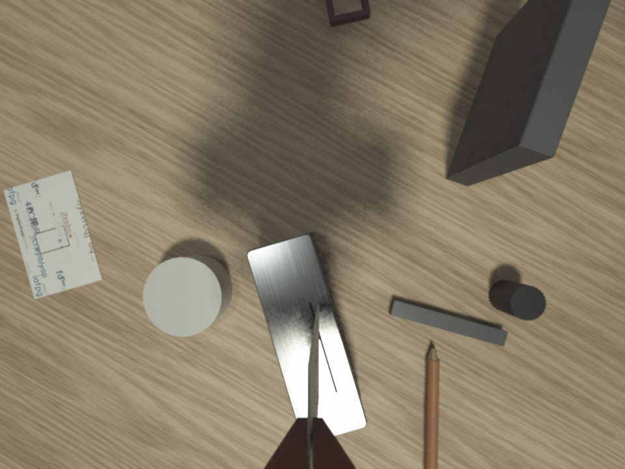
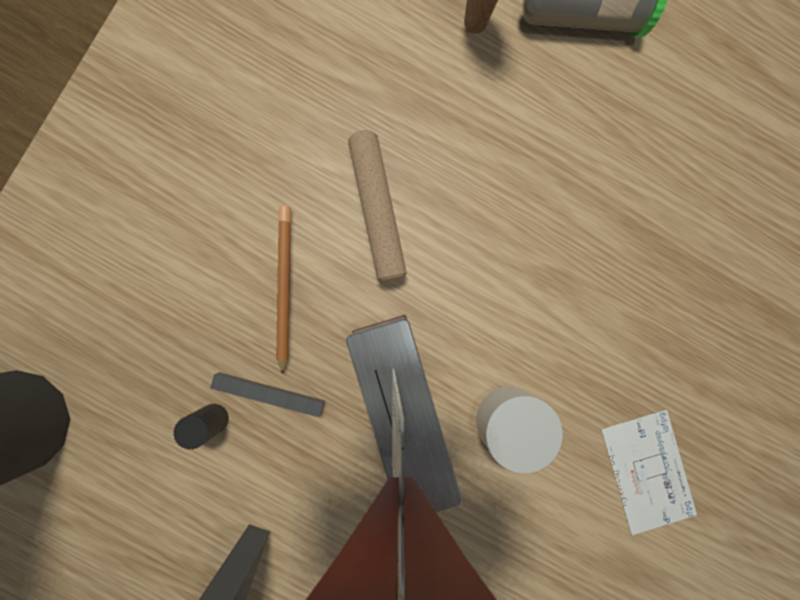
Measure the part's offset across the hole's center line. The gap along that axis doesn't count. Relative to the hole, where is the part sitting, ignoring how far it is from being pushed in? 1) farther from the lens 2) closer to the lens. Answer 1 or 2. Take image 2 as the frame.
2
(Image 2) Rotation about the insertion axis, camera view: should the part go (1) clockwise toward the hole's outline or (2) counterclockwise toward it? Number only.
2
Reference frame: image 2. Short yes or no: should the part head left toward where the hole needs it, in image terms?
Yes
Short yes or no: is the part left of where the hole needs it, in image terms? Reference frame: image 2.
No
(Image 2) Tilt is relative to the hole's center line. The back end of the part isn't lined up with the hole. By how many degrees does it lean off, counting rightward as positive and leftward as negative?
+2°
